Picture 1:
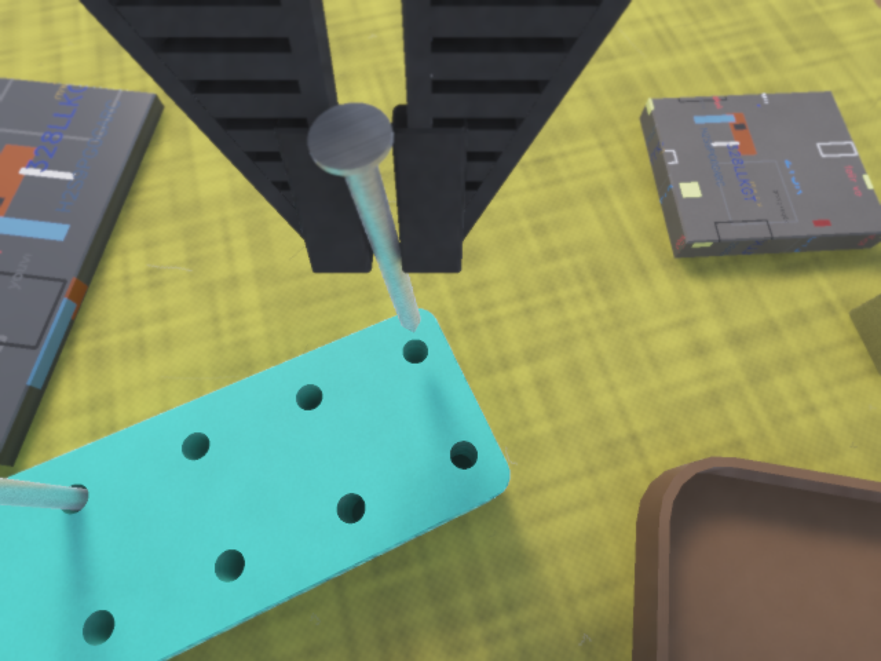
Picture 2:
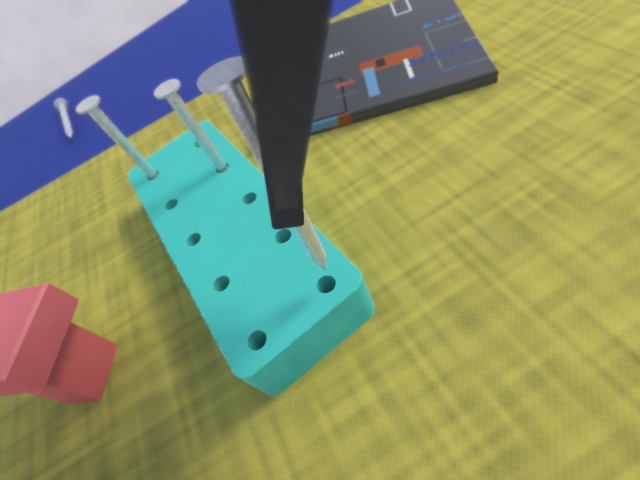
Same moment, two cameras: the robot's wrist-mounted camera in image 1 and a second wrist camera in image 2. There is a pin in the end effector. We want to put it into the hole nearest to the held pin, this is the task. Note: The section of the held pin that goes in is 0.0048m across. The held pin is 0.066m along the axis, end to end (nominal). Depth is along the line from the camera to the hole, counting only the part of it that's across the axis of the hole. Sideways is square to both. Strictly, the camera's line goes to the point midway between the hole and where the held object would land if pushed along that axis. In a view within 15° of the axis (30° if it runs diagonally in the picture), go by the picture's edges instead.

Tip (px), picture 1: [413, 331]
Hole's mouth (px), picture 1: [415, 351]
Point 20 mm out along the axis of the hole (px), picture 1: [411, 321]
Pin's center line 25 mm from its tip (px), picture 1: [398, 284]
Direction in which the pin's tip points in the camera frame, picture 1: [0.07, 0.37, 0.93]
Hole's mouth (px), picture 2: [326, 284]
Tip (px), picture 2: [325, 269]
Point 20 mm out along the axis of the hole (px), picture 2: [307, 252]
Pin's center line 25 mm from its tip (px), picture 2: [298, 216]
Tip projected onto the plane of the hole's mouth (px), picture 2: [332, 282]
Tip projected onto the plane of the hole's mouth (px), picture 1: [415, 343]

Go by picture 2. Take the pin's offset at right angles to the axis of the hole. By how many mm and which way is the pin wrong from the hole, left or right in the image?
2.2 mm right

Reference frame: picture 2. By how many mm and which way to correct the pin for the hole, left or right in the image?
2.2 mm left

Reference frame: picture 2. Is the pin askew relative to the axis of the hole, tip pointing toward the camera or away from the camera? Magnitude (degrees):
Toward, 4°

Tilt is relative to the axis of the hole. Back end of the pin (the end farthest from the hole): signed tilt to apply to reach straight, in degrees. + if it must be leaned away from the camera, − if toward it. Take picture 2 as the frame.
-4°
